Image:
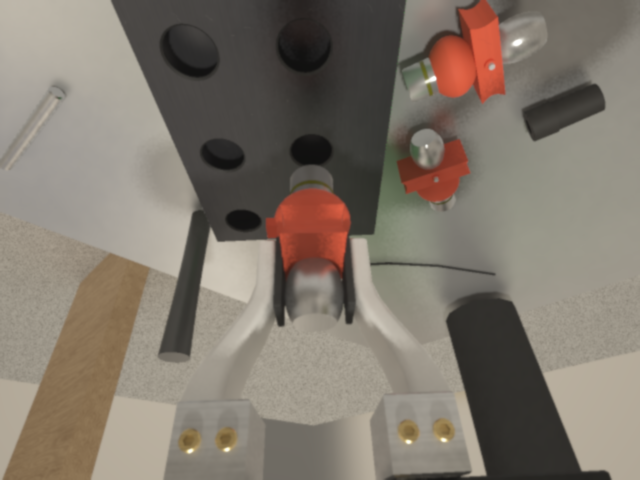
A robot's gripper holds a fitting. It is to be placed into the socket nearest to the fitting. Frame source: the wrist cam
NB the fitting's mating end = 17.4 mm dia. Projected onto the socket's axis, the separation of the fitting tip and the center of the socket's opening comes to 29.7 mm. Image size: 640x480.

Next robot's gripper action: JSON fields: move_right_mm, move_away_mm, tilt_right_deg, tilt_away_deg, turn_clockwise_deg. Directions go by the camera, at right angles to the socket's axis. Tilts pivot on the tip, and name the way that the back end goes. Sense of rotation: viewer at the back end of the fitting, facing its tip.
{"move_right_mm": 0.5, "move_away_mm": 10.7, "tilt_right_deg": 0, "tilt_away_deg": 0, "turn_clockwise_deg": 0}

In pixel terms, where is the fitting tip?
(311, 180)

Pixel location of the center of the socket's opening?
(311, 152)

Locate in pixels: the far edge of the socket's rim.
(312, 167)

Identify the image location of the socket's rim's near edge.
(311, 135)

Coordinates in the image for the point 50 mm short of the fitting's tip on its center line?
(314, 286)

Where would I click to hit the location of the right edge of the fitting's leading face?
(331, 179)

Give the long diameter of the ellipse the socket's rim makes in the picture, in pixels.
41 px

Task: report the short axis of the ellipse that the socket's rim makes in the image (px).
32 px

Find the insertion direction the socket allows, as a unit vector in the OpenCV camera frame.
[-0.04, -0.81, 0.59]

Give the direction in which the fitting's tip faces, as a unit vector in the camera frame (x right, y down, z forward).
[-0.04, -0.81, 0.59]

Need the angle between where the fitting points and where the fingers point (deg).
0°

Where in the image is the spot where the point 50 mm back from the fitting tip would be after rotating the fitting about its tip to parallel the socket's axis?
(314, 286)

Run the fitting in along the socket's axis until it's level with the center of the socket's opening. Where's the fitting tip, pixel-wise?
(310, 134)

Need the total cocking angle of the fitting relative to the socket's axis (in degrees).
0°
